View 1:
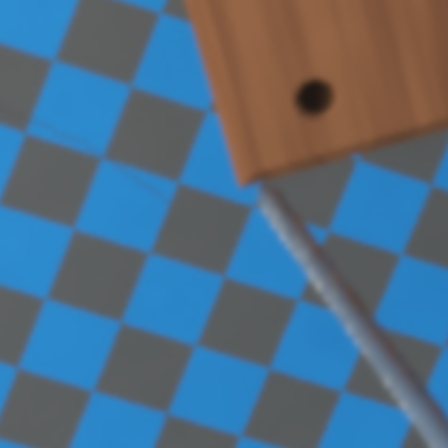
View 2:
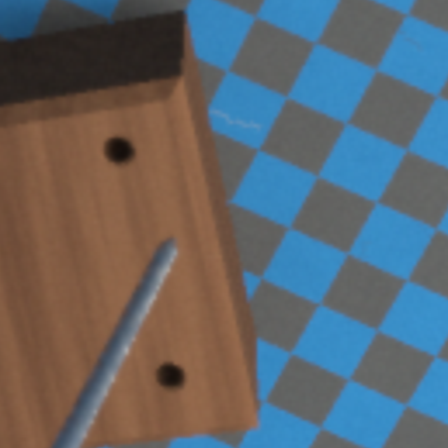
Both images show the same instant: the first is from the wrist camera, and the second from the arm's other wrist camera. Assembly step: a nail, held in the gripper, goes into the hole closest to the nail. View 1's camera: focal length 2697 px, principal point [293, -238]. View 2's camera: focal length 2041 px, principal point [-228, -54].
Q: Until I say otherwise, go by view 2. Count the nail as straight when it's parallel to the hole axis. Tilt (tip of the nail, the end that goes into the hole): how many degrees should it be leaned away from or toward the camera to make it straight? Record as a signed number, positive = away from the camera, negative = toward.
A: 2°

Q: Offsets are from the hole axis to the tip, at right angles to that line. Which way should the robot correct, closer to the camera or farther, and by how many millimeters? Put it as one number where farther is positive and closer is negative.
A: -0.8 mm

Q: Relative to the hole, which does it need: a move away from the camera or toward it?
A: toward

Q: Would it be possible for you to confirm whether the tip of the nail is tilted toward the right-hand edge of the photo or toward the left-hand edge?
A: It is tilted toward the right-hand edge.

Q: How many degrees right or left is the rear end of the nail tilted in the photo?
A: 11° left.

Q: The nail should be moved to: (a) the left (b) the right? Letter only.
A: a

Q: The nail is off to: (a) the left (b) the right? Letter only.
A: b
